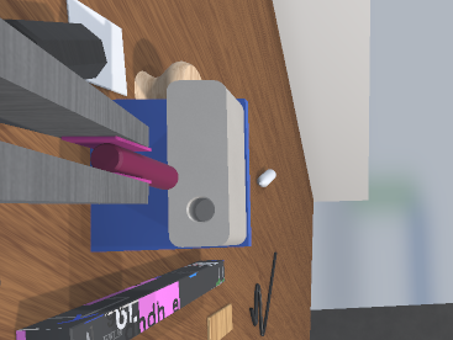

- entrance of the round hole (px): (200, 209)
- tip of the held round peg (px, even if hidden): (166, 177)
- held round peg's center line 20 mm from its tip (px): (130, 166)
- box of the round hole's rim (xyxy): [188, 197, 213, 221]
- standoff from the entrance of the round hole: 0.044 m
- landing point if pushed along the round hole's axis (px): (213, 192)
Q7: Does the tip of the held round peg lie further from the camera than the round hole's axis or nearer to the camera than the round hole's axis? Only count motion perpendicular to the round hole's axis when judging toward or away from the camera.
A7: nearer
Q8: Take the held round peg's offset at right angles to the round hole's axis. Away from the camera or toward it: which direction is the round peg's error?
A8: Toward the camera.
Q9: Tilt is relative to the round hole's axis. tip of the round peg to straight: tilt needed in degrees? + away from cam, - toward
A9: +2.9°
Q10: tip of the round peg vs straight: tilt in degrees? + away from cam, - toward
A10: -2.9°
